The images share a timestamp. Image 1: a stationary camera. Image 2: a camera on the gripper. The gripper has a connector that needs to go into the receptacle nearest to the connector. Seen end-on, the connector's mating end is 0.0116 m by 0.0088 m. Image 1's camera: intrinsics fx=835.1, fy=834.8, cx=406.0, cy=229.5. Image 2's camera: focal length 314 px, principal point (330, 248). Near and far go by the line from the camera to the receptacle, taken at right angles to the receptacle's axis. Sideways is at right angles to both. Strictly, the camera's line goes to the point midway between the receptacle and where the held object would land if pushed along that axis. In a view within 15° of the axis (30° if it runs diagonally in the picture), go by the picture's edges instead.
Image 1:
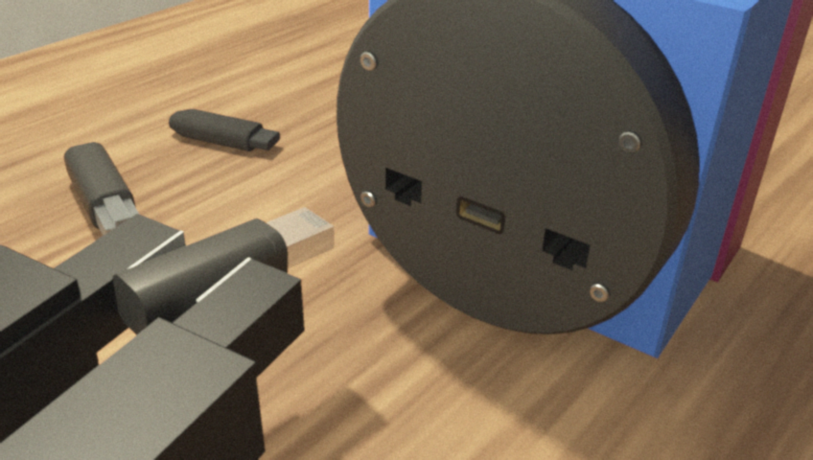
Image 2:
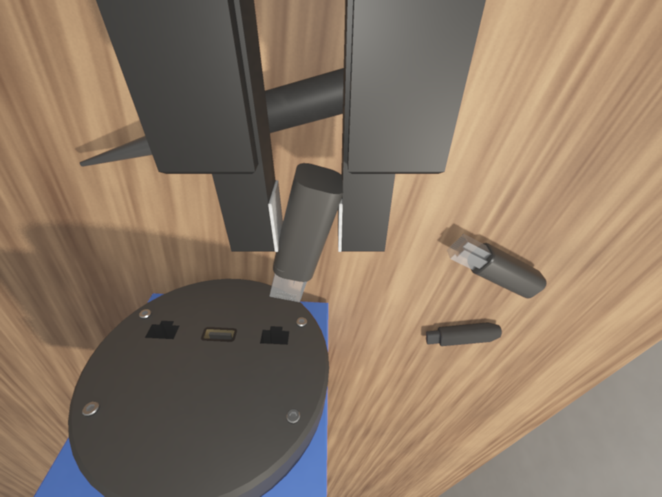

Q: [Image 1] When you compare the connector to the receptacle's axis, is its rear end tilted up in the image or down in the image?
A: up
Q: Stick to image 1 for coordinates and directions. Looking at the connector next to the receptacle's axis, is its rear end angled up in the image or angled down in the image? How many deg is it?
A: up, 10 degrees
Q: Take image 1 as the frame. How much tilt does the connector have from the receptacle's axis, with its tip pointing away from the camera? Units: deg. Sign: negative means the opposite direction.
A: -6
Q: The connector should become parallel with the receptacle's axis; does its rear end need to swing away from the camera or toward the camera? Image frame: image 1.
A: toward
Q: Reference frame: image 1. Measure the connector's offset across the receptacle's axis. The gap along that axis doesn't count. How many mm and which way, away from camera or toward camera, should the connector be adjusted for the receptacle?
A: 3 mm toward the camera.
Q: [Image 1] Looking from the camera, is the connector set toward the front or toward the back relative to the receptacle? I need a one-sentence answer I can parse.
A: It is set toward the back.
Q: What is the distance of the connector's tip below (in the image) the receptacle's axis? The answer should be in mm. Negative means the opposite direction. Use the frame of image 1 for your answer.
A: -4
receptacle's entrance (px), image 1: (403, 185)
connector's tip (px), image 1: (319, 227)
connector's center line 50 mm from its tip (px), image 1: (138, 304)
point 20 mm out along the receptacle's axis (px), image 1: (358, 217)
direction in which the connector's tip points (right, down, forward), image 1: [0.72, -0.34, 0.60]
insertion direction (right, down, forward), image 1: [0.57, -0.45, 0.69]
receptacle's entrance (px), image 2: (274, 337)
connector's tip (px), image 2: (285, 293)
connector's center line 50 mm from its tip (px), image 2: (318, 183)
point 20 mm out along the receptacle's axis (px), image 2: (273, 308)
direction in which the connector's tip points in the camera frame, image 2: [-0.28, 0.71, 0.64]
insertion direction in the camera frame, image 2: [-0.08, 0.77, 0.63]
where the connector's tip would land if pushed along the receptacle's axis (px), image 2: (286, 337)
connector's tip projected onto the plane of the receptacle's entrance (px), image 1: (388, 179)
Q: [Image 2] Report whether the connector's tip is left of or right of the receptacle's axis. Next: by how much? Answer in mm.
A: right, 5 mm
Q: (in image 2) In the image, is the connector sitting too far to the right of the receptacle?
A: Yes
